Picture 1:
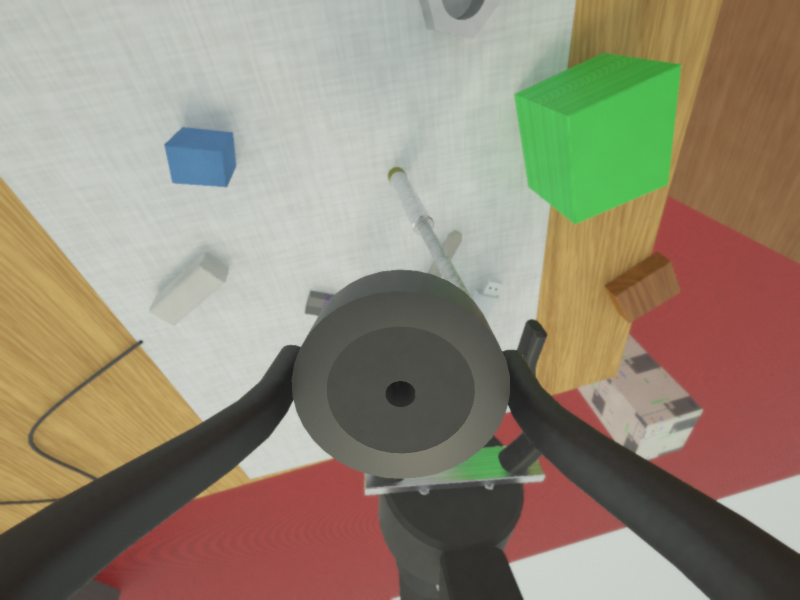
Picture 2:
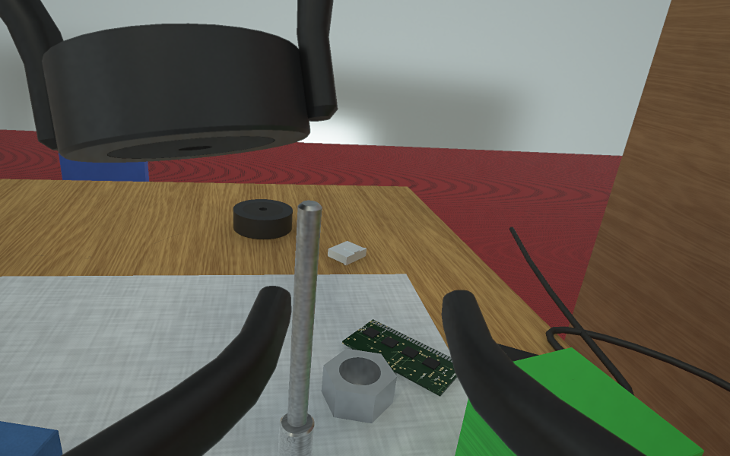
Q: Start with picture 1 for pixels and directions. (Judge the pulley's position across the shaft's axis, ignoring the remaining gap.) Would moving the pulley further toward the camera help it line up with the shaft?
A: No

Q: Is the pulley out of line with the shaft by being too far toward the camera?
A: Yes

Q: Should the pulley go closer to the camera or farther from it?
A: Farther

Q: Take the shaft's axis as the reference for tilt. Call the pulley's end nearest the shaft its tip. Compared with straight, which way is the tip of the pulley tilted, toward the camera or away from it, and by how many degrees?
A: Away from the camera, 20.7°

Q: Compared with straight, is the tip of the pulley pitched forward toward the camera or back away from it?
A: The tip is pitched back away from the camera.

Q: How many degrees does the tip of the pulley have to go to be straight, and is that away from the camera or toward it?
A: 20.7°, toward the camera

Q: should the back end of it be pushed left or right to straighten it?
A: right

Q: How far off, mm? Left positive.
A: 24.4 mm
